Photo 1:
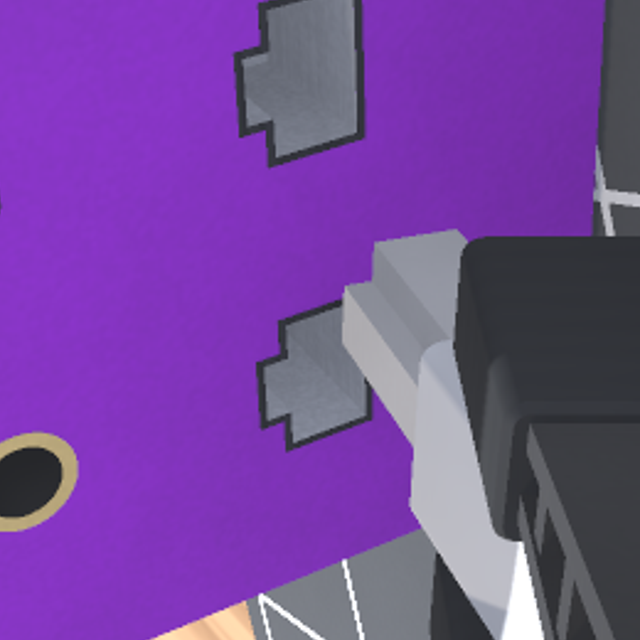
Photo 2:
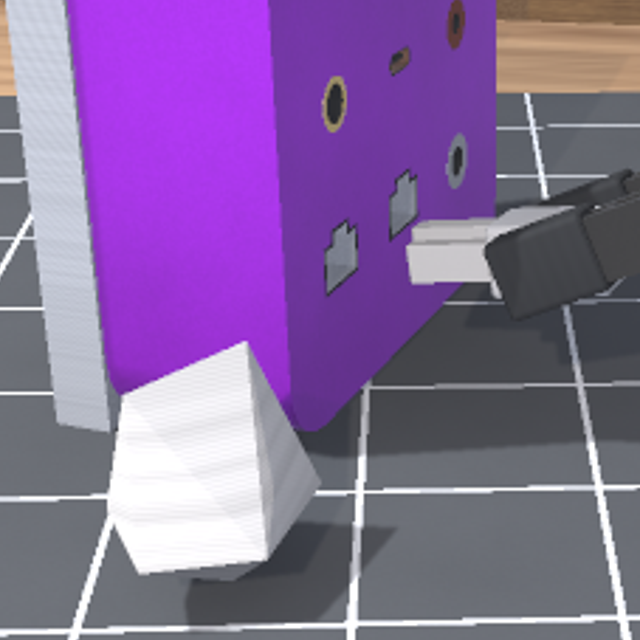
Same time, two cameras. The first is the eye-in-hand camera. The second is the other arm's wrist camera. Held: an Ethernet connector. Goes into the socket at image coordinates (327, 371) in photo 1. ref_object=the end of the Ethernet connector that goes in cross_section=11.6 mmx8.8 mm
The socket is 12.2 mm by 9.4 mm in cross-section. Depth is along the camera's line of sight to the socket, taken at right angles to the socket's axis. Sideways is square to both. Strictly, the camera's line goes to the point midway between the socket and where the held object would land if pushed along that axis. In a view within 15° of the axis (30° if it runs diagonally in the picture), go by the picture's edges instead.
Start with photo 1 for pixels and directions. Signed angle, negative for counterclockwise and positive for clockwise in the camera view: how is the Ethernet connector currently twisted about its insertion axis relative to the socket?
4°

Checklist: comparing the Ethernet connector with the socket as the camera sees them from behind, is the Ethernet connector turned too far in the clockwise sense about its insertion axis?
Yes

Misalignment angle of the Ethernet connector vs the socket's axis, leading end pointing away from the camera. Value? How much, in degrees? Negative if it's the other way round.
6

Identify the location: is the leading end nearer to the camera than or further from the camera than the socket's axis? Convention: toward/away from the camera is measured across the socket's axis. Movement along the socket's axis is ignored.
Nearer

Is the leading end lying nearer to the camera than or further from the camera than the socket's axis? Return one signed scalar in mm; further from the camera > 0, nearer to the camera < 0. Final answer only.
-9

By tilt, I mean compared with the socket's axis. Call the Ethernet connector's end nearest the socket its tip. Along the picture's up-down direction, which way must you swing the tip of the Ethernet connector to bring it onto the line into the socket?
Downward

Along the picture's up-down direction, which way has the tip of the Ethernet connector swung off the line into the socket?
Upward
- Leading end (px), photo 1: (410, 300)
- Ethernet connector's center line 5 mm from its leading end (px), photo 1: (437, 335)
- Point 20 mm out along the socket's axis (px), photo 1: (460, 511)
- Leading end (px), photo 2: (420, 255)
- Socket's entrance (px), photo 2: (341, 260)
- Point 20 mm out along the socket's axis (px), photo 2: (452, 275)
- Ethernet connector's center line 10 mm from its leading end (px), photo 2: (474, 253)
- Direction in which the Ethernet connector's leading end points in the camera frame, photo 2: [-0.95, 0.00, 0.33]
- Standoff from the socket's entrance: 10 mm
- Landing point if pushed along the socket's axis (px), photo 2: (369, 248)
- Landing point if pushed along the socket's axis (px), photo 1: (346, 243)
